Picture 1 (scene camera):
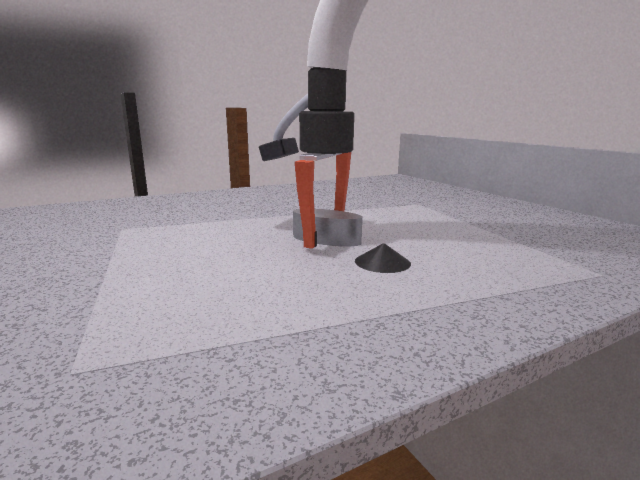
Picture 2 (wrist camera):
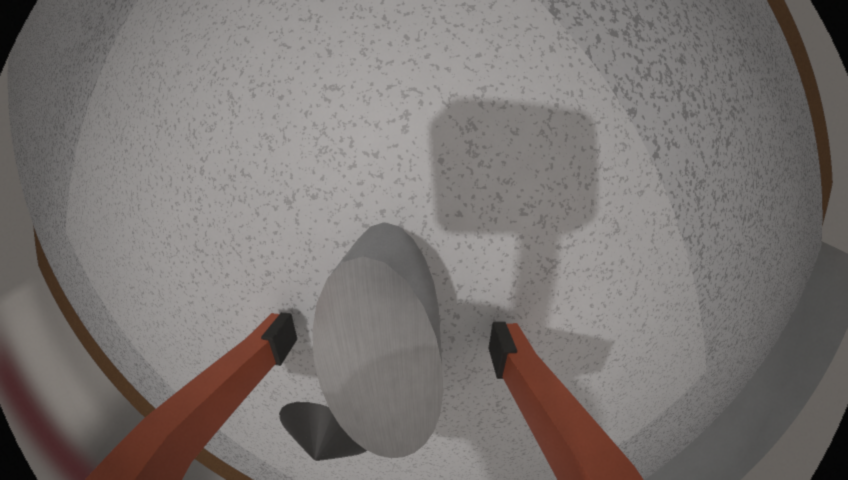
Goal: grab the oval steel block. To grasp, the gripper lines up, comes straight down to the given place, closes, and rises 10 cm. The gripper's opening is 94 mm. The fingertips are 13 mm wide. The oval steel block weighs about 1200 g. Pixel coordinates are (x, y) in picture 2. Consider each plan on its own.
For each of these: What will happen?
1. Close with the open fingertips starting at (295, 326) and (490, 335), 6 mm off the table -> It's held firmly, and lifts cleanly.
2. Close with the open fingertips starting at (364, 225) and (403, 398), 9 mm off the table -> A finger hits the oval steel block on the way in.
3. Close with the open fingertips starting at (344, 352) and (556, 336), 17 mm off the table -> A finger hits the oval steel block on the way in.
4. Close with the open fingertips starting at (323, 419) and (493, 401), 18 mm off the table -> It slips out of the fingers as they lift.
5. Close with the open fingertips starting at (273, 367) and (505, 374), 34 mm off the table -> It's held firmly, and lifts cleanly.
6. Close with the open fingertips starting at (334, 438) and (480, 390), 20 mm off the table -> It slips out of the fingers as they lift.
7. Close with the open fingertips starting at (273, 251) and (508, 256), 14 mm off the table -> It slips out of the fingers as they lift.
